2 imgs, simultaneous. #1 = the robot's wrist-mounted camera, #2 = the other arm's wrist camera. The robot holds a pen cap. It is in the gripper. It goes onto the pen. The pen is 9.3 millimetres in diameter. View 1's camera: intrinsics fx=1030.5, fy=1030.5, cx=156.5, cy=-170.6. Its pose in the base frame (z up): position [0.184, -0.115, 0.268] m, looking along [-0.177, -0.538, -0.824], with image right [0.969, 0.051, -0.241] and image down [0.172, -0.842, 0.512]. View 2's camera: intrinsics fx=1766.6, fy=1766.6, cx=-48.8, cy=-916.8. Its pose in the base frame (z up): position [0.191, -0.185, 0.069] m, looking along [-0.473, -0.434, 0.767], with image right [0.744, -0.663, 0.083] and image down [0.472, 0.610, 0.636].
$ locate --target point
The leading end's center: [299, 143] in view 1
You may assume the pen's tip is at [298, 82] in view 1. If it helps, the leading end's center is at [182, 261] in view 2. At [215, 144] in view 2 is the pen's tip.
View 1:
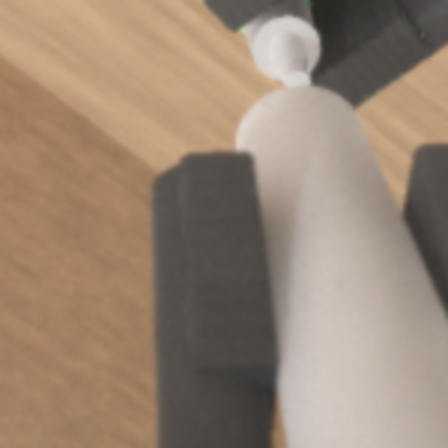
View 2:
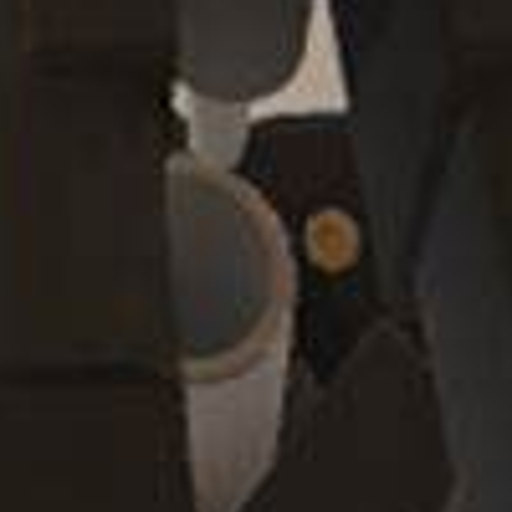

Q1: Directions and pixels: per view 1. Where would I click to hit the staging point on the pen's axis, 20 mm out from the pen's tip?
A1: [330, 175]
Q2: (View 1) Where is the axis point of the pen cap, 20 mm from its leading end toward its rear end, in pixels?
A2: [337, 267]
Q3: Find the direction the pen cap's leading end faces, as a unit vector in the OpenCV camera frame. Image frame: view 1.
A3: [-0.02, -0.21, 0.98]
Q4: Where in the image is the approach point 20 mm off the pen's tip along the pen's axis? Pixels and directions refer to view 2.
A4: [194, 359]
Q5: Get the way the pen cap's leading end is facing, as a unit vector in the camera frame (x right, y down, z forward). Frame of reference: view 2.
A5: [-0.01, -0.90, -0.44]
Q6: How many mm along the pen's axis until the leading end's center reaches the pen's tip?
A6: 13.2 mm
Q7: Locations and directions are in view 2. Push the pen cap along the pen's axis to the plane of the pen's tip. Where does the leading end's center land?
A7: [194, 116]
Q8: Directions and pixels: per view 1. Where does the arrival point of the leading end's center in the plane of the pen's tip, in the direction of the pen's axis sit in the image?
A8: [282, 86]
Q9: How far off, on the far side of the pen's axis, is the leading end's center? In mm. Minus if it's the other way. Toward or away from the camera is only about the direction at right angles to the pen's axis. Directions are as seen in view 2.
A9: 1.4
